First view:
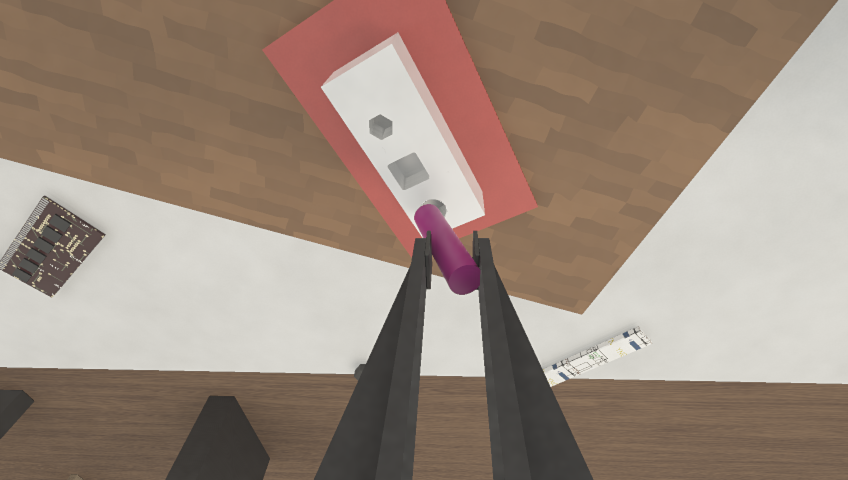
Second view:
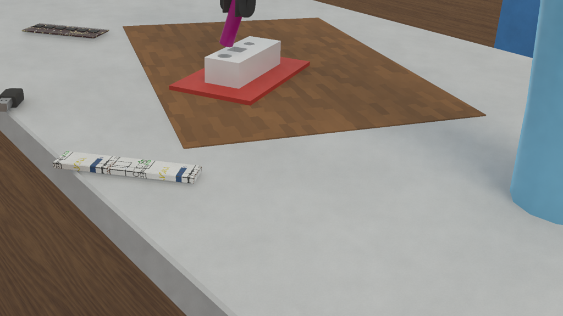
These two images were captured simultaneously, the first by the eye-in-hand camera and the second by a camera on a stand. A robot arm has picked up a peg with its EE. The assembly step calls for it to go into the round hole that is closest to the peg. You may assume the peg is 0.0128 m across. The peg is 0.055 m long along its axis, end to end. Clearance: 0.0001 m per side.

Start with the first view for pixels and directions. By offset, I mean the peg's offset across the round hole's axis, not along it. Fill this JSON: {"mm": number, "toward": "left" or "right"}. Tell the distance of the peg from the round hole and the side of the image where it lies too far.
{"mm": 2.7, "toward": "left"}
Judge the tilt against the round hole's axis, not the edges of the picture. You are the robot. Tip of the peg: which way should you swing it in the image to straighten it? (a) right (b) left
a
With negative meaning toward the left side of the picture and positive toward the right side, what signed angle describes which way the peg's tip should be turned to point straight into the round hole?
+17°
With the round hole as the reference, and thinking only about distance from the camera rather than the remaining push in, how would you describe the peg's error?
Closer to the camera than the target
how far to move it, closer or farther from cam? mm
farther, 3.2 mm
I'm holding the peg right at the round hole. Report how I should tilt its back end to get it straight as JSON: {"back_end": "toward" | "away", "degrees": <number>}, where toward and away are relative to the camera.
{"back_end": "away", "degrees": 9}
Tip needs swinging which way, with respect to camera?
Toward the camera.
